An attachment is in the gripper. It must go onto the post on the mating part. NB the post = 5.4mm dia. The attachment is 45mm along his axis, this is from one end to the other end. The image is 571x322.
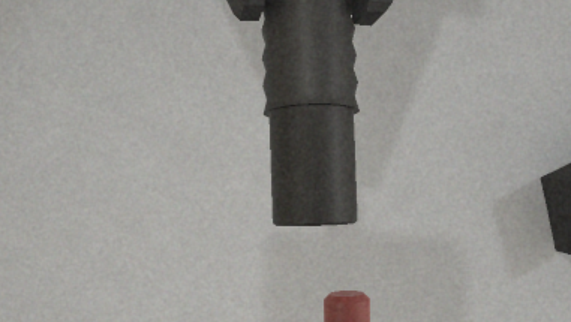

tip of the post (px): (346, 293)
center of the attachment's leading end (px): (315, 224)
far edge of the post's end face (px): (345, 290)
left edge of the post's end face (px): (328, 294)
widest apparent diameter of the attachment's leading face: 85 px
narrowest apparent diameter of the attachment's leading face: 4 px
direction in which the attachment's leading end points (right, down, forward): [0.03, 1.00, 0.05]
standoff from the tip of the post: 8.2 mm
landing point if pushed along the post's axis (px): (317, 295)
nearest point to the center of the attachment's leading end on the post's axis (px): (344, 222)

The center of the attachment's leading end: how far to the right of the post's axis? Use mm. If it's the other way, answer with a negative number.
-3.4

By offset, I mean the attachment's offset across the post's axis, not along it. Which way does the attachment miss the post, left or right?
left

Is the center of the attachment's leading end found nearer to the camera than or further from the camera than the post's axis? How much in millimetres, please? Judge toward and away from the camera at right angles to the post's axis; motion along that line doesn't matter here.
1.0 mm nearer
